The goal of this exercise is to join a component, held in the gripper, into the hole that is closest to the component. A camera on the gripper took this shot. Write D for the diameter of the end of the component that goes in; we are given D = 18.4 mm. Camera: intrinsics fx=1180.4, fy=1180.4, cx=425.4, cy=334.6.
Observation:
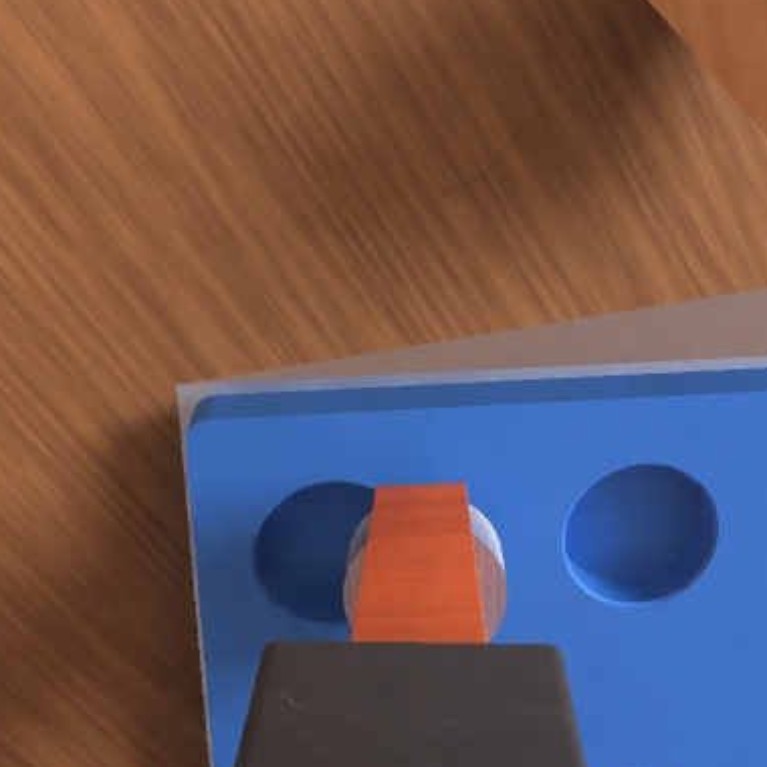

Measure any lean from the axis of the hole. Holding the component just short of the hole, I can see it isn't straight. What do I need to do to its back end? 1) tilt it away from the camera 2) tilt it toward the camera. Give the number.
1

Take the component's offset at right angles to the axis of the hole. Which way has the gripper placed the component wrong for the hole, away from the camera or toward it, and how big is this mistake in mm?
Away from the camera, 2 mm.

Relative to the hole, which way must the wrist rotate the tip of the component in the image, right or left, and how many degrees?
Left, 5 degrees

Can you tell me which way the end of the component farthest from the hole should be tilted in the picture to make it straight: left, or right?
Right

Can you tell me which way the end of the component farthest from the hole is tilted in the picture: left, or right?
Left

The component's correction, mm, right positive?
-11 mm

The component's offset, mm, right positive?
11 mm
